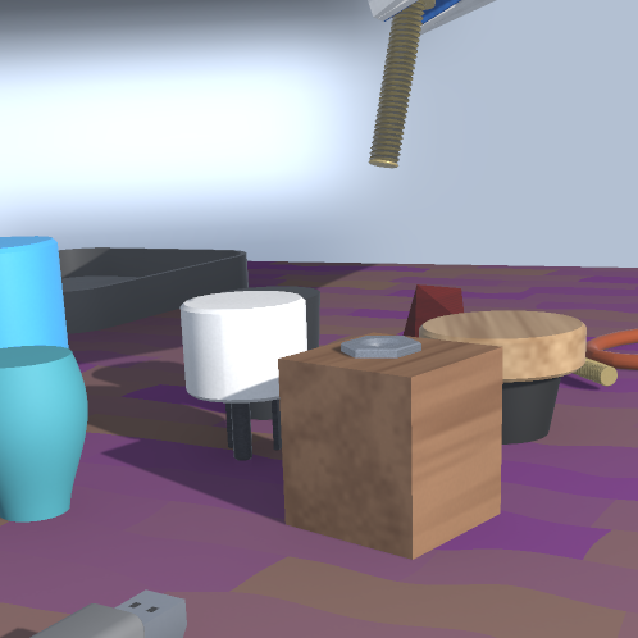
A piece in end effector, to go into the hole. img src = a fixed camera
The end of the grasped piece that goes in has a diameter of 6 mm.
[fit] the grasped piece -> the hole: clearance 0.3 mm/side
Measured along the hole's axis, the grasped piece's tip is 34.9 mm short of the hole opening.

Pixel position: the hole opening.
(380, 342)

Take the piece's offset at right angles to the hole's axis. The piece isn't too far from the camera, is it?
No, it isn't.

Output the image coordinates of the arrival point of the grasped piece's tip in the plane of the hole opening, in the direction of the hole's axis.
(386, 344)

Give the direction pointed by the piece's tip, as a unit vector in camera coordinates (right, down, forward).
[-0.15, 0.98, 0.12]

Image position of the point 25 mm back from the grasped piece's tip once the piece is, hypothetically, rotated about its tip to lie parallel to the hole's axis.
(381, 25)

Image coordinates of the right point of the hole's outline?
(396, 341)

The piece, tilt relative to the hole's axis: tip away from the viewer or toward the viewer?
Toward

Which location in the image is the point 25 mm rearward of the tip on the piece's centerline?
(405, 30)

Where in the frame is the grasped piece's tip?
(383, 165)

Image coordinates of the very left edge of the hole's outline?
(364, 342)

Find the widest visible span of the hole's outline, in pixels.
33 px

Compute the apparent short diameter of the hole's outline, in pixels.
6 px

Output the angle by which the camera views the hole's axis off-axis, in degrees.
79°

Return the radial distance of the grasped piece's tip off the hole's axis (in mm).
3.0 mm
